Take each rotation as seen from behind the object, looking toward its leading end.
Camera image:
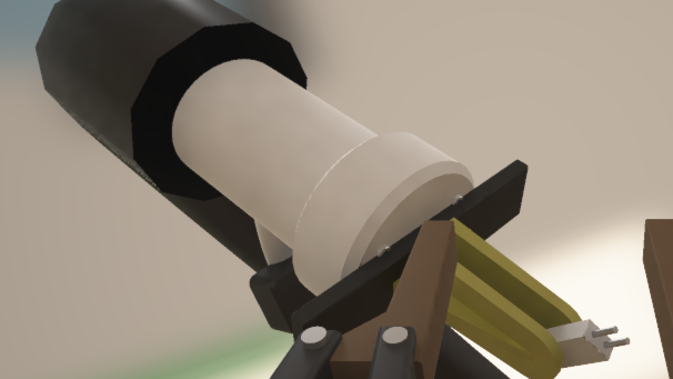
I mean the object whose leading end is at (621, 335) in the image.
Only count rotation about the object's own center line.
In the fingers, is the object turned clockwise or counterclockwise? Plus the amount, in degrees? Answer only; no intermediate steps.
Clockwise, 18.4 deg
